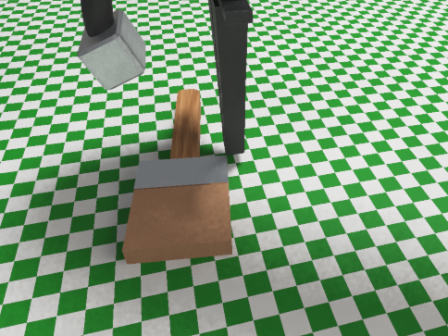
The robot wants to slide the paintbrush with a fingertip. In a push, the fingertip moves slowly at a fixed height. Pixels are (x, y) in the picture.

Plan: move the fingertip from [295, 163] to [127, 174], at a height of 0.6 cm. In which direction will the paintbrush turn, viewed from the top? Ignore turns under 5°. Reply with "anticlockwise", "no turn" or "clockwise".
anticlockwise
